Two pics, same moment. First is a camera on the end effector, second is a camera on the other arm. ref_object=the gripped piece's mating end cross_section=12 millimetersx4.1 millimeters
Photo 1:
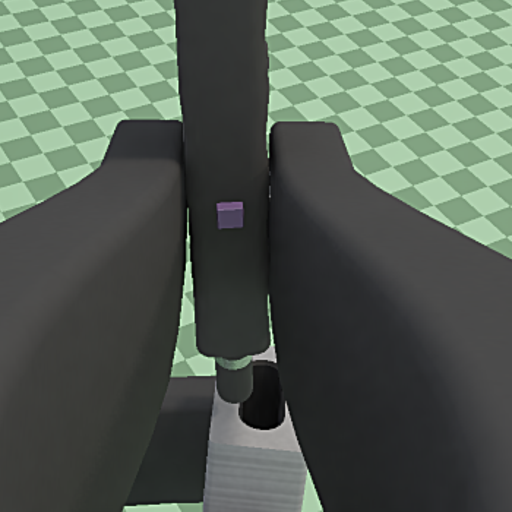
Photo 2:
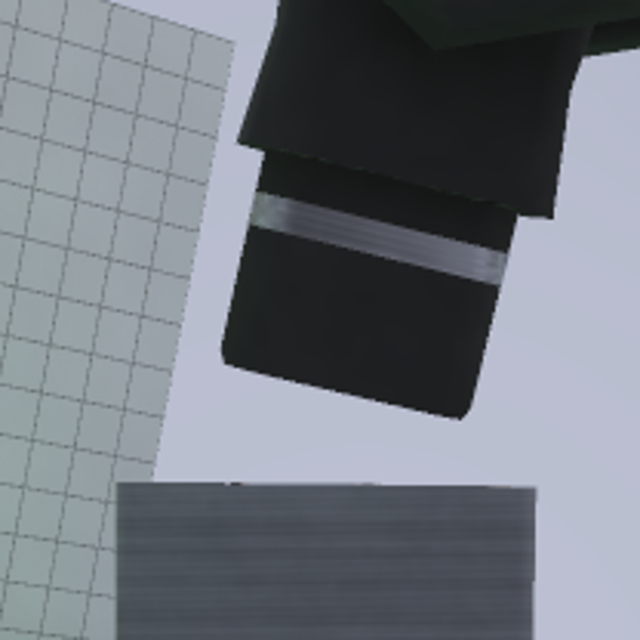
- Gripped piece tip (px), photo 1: (232,365)
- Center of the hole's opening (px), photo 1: (263,393)
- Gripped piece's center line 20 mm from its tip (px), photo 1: (227,240)
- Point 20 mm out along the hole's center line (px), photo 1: (279,250)
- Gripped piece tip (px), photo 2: (343,391)
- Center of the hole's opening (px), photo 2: (326,484)
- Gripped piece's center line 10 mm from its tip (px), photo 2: (394,173)
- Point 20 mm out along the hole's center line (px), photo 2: (330,54)
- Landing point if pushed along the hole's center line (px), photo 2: (342,484)
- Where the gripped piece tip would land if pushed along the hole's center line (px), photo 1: (229,393)
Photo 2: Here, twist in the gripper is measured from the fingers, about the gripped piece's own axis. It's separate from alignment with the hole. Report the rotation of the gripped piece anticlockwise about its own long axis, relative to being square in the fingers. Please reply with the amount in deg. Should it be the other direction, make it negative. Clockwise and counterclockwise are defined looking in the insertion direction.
+4
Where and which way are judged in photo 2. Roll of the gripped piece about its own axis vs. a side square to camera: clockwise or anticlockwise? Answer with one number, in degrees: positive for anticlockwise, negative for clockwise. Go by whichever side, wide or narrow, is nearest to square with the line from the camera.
+8
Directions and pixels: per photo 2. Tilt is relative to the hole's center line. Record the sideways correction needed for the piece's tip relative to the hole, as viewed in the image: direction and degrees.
Right, 13°
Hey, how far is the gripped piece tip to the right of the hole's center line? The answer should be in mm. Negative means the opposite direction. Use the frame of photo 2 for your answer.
+0.8
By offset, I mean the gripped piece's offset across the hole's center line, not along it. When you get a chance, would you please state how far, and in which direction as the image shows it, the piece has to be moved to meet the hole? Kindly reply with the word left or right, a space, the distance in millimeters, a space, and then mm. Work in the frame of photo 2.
left 0.8 mm
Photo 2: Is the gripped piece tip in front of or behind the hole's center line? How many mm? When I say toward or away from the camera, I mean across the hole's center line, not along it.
4.0 mm in front
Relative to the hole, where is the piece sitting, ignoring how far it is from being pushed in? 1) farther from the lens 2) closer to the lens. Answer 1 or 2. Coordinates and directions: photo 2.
2
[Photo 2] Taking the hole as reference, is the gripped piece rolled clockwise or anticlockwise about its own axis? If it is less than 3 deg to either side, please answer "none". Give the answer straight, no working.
Anticlockwise
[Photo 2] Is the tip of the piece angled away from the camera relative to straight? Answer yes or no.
yes
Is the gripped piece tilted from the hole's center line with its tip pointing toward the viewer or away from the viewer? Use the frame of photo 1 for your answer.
Away
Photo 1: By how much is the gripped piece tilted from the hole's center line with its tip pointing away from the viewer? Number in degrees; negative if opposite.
+13
